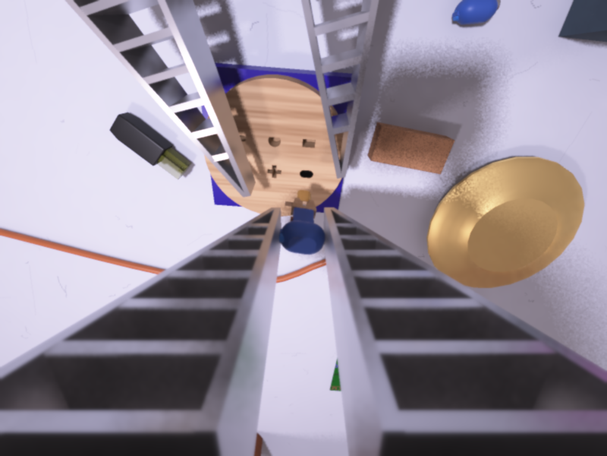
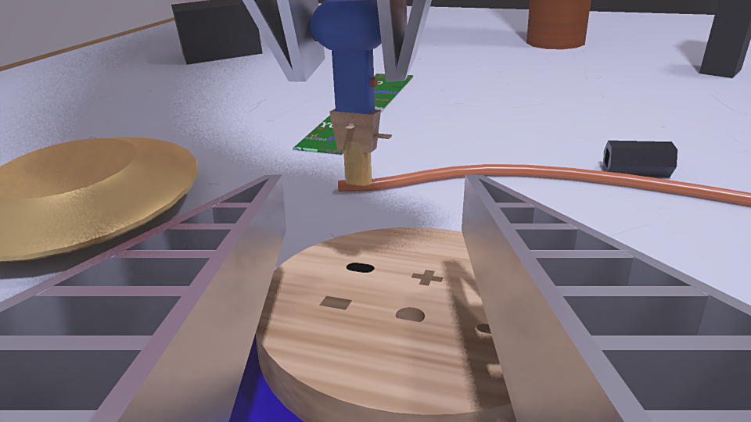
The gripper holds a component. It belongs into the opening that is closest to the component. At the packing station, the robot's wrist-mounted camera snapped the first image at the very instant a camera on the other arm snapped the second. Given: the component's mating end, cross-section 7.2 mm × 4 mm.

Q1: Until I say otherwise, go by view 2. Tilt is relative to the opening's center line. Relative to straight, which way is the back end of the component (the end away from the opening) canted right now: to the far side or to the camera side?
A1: Camera side

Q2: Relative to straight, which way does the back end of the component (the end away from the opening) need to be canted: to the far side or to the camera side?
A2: Far side

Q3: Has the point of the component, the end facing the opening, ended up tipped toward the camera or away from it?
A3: Away from it

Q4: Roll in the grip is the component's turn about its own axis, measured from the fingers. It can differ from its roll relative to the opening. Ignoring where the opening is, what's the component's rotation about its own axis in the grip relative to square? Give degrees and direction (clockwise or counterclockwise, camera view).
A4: 9.4° clockwise

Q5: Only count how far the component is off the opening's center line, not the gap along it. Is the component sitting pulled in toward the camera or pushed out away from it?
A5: Pulled in toward the camera, 1.9 mm.

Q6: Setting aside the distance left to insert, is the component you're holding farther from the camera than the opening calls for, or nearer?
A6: Nearer
